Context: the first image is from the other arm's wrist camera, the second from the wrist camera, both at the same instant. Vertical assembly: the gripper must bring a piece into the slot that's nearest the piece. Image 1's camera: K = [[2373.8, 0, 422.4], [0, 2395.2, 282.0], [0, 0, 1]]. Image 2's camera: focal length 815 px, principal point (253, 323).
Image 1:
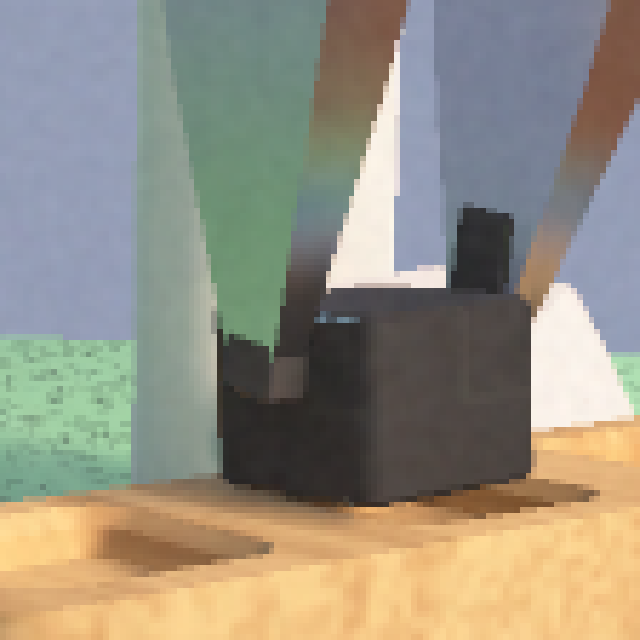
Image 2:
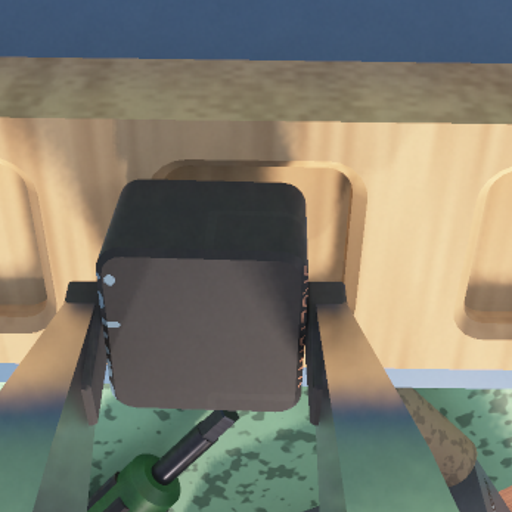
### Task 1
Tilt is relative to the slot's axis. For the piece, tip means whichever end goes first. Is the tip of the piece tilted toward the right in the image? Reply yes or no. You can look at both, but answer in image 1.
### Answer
yes
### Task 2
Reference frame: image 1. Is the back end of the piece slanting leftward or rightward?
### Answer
It slants leftward.
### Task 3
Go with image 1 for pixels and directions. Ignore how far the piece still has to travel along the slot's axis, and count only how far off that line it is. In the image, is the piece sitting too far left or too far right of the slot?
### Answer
Left
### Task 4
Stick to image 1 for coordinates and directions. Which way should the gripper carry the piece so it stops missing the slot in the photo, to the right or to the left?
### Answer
It should carry it to the right.
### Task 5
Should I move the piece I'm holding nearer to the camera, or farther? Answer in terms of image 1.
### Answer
I should move it farther.
